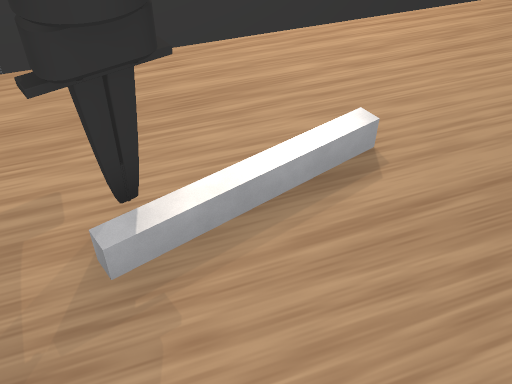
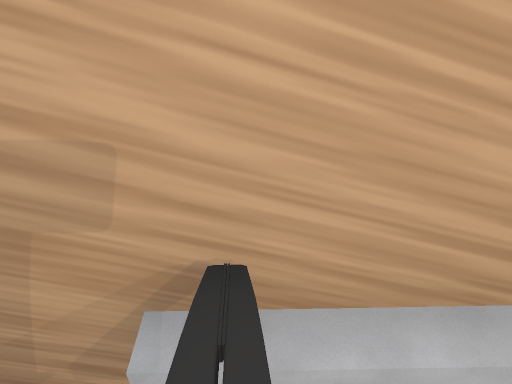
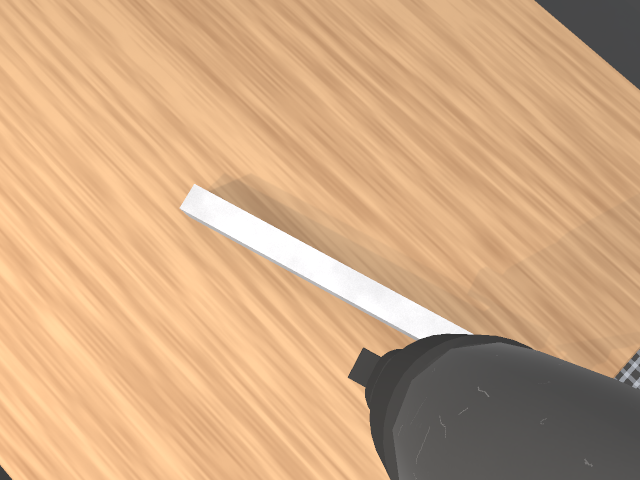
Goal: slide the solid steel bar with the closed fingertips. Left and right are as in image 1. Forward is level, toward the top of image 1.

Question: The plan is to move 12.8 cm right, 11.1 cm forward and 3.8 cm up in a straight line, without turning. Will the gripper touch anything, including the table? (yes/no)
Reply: no
